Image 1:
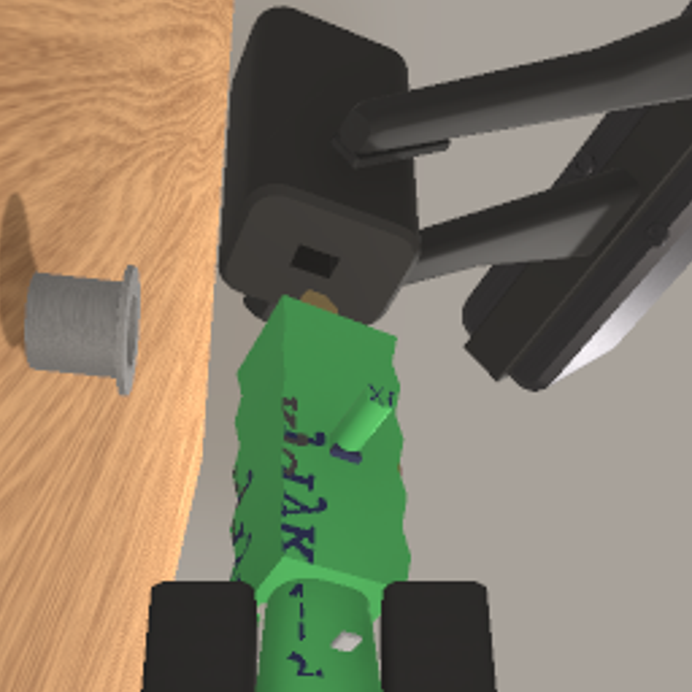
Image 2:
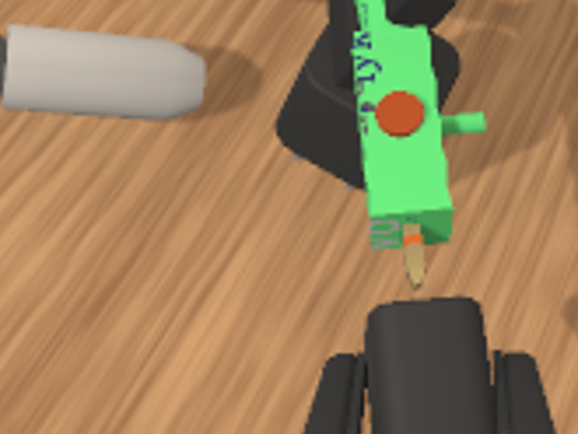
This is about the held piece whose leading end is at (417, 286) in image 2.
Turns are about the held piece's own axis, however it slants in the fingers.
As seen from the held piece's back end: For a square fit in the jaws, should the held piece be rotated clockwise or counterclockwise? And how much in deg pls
Counterclockwise, 26 degrees

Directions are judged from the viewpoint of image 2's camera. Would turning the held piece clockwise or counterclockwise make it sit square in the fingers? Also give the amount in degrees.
Clockwise, 26 degrees

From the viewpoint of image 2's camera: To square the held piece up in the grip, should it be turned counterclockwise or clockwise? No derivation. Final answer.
Clockwise

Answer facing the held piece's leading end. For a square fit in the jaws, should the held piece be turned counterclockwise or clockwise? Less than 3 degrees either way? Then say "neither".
Clockwise

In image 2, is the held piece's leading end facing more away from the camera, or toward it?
Toward
